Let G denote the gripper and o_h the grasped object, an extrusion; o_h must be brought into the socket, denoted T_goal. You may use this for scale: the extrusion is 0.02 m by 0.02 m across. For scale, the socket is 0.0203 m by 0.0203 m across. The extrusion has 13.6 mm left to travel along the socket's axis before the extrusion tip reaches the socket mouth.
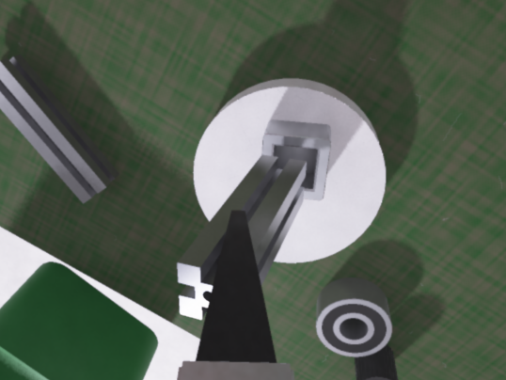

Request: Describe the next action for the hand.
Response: Swing the extrusion's rear end 10 degrees right and 4 degrees closer to the camera, pivoting on its tip. Move the extrusion 4.2 mm right. Then guide it straight in.
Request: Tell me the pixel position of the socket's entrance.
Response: (293, 168)
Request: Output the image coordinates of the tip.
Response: (282, 178)
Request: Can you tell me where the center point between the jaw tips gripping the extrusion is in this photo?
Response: (237, 245)
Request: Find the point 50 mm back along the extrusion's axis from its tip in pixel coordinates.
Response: (246, 235)
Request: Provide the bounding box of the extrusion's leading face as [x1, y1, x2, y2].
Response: [260, 154, 306, 201]
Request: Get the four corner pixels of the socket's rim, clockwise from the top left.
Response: (273, 145), (318, 149), (313, 190), (270, 185)
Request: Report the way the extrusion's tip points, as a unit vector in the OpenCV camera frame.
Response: [0.36, -0.46, 0.81]
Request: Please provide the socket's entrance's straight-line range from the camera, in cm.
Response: 22.8 cm
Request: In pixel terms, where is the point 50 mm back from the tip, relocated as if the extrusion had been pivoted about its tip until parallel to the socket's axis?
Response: (271, 233)
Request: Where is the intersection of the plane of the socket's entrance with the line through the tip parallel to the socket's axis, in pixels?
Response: (284, 167)
